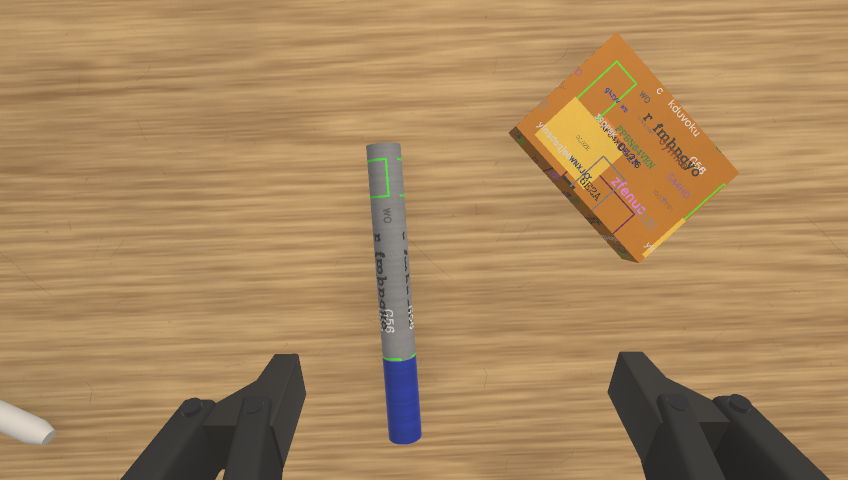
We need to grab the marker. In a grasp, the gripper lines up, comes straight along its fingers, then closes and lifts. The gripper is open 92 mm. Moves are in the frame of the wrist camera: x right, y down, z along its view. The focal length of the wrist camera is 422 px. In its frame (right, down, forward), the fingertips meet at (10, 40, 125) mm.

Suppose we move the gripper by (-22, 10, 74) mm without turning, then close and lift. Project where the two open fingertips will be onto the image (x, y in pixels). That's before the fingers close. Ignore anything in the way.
(300, 346) and (495, 345)

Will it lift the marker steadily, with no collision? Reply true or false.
true

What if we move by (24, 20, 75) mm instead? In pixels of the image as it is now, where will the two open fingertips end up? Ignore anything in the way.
(398, 366) and (592, 365)

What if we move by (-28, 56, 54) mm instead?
(273, 466) and (490, 464)
